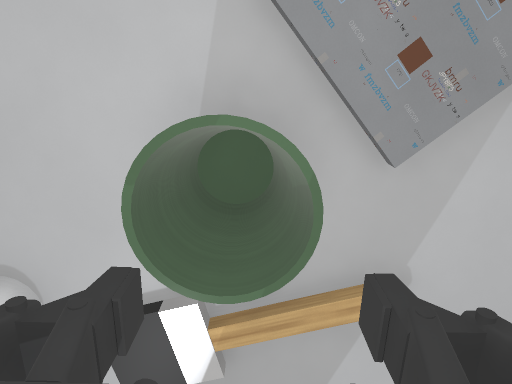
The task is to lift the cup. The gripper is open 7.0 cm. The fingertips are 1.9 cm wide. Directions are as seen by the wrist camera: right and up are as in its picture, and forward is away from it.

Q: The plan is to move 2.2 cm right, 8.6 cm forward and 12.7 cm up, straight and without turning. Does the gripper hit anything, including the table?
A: Yes.
